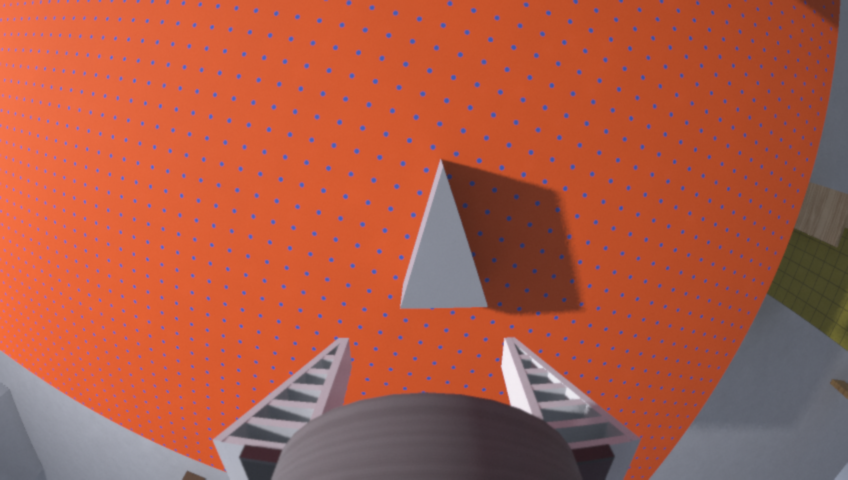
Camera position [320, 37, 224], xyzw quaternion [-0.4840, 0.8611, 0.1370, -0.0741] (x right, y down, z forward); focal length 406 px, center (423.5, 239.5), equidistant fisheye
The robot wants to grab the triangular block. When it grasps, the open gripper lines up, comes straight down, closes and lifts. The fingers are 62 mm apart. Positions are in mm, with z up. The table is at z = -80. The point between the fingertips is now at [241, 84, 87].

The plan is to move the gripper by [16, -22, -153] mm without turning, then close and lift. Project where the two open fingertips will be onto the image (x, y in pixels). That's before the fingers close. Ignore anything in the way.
[399, 206] and [483, 205]

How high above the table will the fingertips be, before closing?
14 mm

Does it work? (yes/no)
yes

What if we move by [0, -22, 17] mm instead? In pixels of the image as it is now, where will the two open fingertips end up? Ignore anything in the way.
[391, 353] and [562, 349]

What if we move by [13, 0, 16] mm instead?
[322, 351] and [494, 352]

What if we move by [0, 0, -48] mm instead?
[366, 301] and [487, 301]

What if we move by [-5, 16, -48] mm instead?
[346, 321] and [464, 322]

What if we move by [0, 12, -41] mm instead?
[345, 317] and [468, 318]

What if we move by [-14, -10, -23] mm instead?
[394, 338] and [526, 336]

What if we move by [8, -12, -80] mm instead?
[383, 255] and [491, 254]

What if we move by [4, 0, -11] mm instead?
[348, 331] and [494, 331]
